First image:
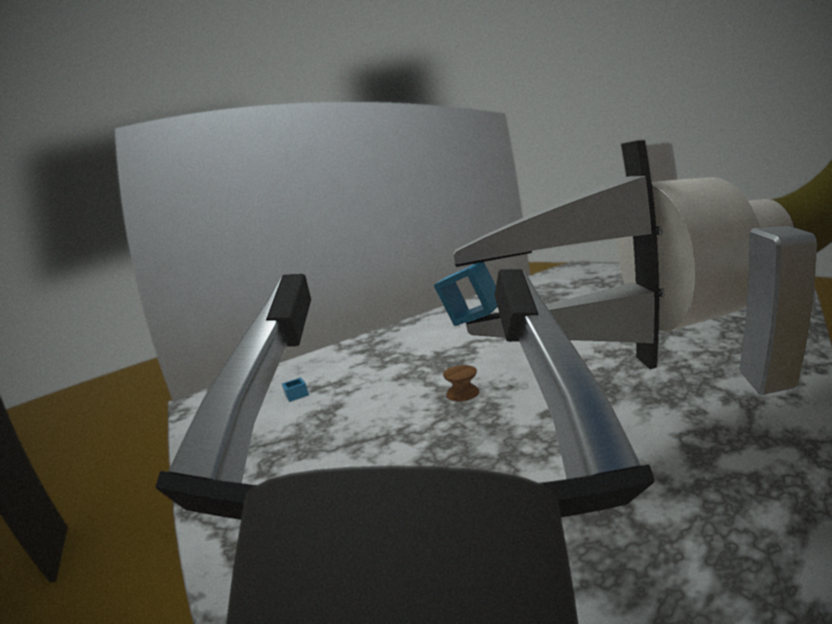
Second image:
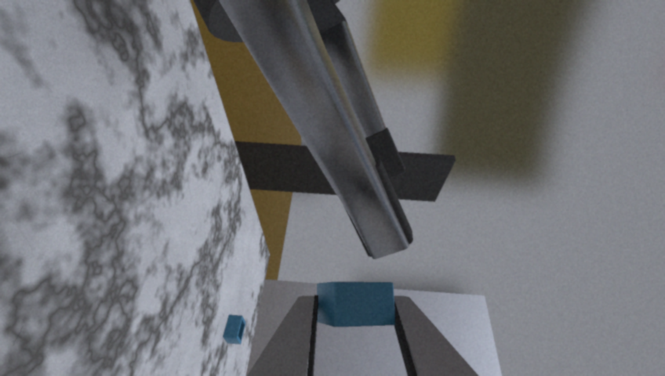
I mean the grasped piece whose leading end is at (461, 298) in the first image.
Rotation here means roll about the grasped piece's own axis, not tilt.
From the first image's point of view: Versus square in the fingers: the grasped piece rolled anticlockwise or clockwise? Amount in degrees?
19° anticlockwise

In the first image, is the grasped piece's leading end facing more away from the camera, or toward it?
Toward
